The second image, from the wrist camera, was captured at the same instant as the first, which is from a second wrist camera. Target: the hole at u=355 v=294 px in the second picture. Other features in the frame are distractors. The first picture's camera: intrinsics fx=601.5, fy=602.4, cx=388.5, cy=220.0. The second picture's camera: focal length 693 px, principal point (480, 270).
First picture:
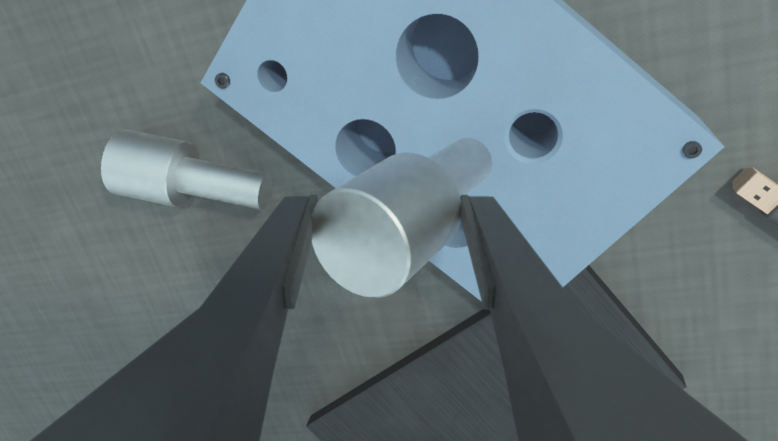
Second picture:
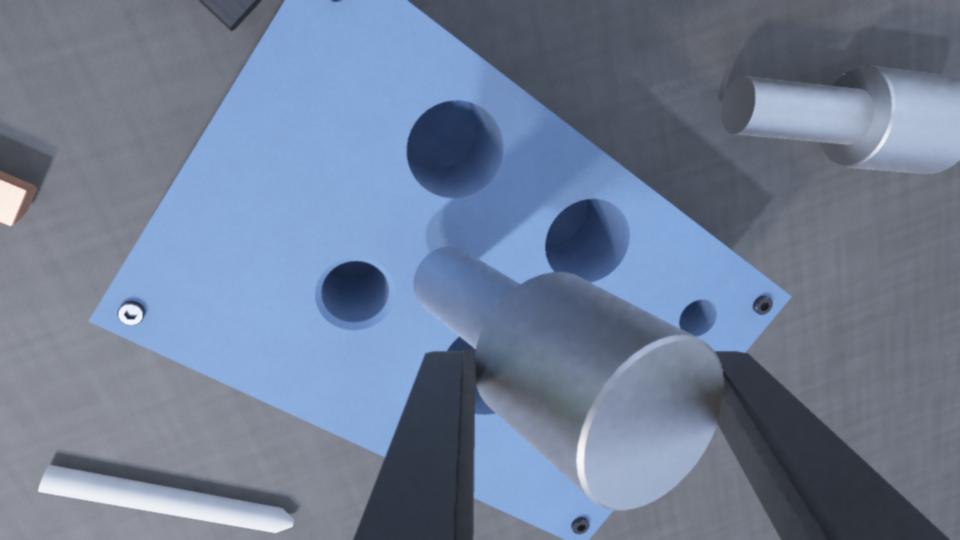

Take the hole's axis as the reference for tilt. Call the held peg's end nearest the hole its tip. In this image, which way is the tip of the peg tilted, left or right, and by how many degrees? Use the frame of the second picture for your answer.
Left, 17 degrees
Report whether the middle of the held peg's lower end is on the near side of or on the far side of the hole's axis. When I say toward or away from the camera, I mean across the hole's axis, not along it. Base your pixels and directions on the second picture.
near side
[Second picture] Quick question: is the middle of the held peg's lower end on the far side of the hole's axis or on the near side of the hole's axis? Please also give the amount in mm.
near side, 2 mm
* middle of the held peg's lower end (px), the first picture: (469, 160)
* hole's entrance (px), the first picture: (533, 137)
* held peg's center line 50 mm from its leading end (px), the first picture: (373, 233)
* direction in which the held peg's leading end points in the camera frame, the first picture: [0.51, -0.38, 0.78]
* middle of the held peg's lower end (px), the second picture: (444, 279)
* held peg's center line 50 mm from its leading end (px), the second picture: (623, 403)
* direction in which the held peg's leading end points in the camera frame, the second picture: [-0.51, -0.31, 0.80]
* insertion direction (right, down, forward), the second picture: [-0.22, -0.36, 0.91]
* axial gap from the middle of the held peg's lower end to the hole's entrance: 9 mm
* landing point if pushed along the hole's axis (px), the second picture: (437, 263)
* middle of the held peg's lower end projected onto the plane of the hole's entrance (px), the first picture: (472, 150)
